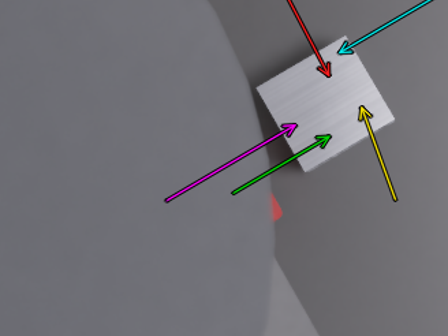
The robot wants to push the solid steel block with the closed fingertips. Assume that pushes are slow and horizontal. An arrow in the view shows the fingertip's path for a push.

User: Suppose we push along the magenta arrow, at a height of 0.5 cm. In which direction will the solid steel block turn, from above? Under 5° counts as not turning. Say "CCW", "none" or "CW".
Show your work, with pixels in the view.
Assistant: The push goes from [166, 200] to [295, 125].
In the view, it goes mostly right.
The center of mass is at [326, 105].
The push's line passes through the center of mass.
Pushing right, through the center of mass, slides it with almost no turn.
Answer: none
